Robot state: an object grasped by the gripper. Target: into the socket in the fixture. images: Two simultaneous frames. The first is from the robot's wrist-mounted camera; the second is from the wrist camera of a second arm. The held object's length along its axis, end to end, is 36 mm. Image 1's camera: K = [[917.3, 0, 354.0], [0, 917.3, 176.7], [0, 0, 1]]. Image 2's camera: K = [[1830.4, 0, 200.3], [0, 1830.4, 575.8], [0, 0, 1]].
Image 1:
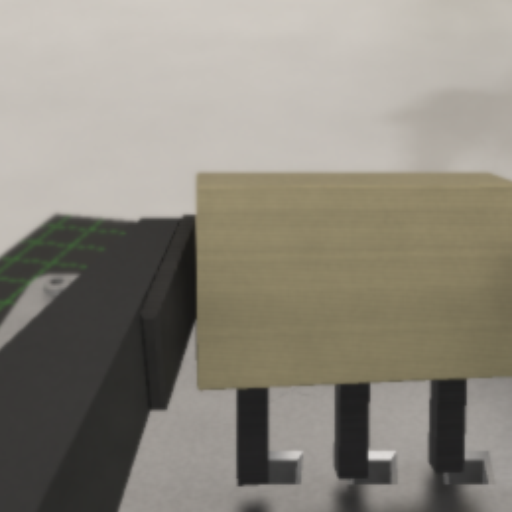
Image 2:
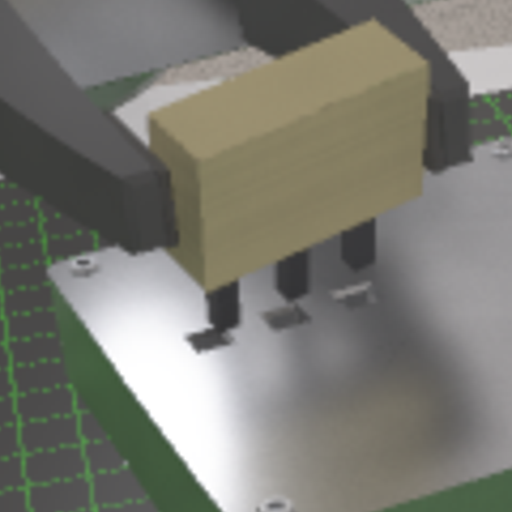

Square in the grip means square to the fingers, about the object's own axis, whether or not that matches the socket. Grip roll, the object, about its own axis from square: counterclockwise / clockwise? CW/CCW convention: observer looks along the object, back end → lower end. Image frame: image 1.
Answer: Counterclockwise
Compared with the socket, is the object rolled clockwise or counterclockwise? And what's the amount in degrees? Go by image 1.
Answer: Counterclockwise, 10 deg
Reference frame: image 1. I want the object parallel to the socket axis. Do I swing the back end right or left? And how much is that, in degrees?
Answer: Left, 1 deg
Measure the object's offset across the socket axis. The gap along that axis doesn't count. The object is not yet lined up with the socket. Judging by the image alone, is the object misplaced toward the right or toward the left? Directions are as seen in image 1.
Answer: Toward the left
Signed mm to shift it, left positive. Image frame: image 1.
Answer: -2.7 mm
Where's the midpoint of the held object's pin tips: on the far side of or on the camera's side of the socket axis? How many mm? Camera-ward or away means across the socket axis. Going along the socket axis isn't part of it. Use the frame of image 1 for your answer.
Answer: Camera's side, 3.4 mm
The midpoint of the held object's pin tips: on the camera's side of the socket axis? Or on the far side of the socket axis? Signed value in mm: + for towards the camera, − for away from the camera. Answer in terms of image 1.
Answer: 3.4
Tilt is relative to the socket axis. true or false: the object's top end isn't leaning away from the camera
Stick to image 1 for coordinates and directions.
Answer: false
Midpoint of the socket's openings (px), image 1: [372, 467]
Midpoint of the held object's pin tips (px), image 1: [350, 472]
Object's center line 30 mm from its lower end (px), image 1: [355, 229]
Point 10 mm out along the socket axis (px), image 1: [372, 400]
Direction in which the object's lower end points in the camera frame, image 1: [-0.02, 0.99, 0.12]
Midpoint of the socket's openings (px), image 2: [285, 317]
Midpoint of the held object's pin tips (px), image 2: [291, 291]
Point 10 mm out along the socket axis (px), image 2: [278, 256]
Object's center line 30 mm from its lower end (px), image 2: [289, 124]
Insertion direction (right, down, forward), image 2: [0.12, 0.80, 0.58]
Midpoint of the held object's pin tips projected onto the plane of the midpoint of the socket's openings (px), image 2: [292, 303]
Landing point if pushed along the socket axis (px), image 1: [350, 485]
